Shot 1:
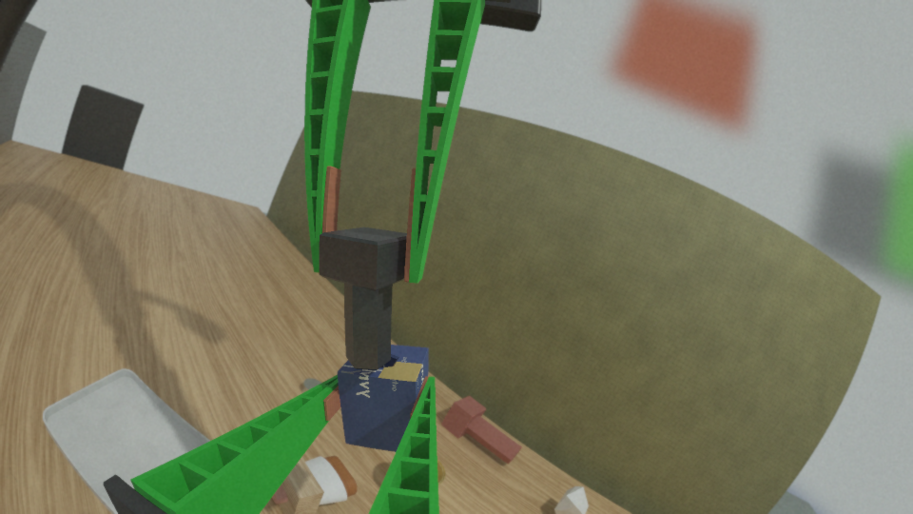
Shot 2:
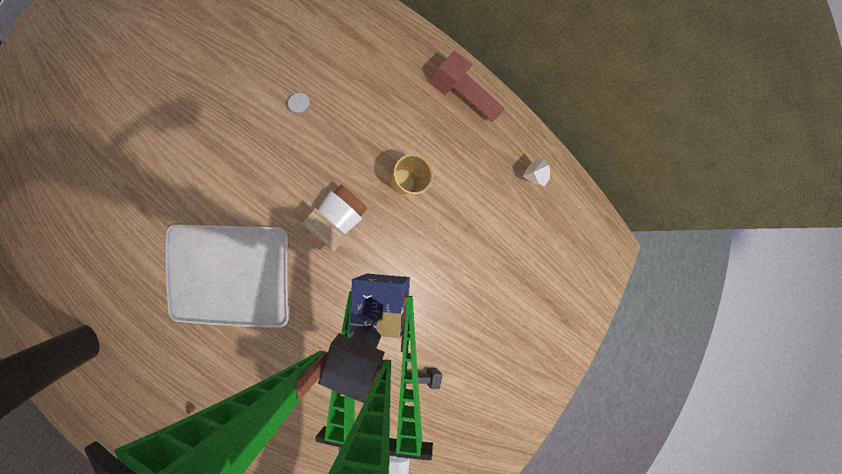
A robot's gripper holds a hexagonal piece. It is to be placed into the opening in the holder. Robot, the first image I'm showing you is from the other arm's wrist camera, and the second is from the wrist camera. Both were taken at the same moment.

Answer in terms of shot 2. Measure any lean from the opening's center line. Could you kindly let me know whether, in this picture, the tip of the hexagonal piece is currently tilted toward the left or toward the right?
The tip is tilted toward the left.

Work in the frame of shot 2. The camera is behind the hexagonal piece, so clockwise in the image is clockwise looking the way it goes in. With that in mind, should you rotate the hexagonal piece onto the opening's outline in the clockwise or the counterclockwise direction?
Rotate it in the counterclockwise direction.

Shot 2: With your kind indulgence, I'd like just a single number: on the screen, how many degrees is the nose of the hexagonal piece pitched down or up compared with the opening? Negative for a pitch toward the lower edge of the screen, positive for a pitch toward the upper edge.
+5°

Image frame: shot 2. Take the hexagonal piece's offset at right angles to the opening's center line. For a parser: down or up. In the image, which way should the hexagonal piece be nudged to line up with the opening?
up

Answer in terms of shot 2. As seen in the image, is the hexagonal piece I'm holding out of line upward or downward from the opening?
downward
